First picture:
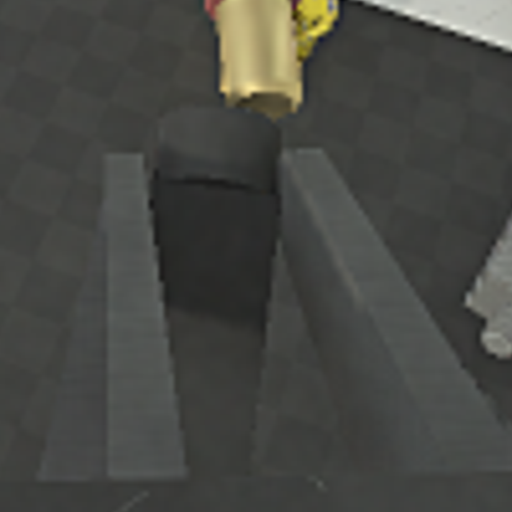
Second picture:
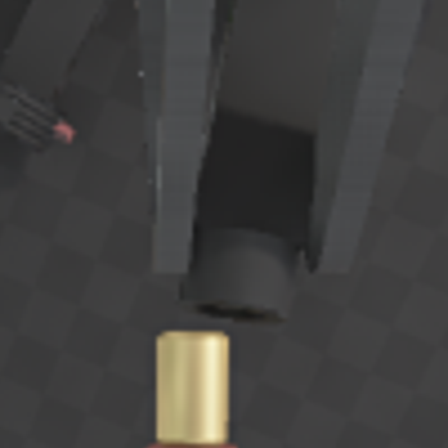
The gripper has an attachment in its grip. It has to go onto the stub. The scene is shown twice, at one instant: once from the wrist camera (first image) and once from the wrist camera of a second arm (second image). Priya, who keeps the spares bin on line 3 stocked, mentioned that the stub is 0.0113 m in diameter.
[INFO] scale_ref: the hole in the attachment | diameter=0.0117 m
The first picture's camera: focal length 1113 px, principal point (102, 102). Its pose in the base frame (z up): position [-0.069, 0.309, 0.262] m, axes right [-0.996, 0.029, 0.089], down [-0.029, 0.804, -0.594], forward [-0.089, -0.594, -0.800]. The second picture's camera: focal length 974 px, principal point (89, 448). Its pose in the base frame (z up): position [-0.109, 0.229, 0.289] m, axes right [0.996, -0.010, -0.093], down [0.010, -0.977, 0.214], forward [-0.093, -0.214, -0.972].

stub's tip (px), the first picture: (264, 106)
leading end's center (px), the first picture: (221, 128)
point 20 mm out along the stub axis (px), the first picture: (277, 232)
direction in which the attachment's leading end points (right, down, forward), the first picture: [0.14, -0.90, 0.41]
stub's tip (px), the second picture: (192, 330)
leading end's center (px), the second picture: (231, 313)
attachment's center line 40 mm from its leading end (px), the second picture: (272, 64)
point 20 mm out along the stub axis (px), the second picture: (194, 201)
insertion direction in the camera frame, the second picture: [0.00, 0.99, 0.11]
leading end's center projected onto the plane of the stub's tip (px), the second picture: (231, 330)
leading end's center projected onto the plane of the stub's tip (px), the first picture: (220, 111)
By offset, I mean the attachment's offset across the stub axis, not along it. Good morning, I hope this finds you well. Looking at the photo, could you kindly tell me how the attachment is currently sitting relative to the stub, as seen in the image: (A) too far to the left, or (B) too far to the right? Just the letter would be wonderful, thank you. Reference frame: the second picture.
B
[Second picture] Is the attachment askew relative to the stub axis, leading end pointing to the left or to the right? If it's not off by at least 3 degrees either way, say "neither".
left
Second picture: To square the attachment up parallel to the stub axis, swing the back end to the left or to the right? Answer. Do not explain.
left
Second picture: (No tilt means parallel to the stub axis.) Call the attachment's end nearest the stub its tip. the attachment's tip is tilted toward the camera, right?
yes
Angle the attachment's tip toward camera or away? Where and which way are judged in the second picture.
away
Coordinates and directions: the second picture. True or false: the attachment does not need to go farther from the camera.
True
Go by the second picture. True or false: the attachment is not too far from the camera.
False
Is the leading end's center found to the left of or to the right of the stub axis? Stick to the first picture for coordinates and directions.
left
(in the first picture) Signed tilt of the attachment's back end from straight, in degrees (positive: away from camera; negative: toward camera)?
+5°
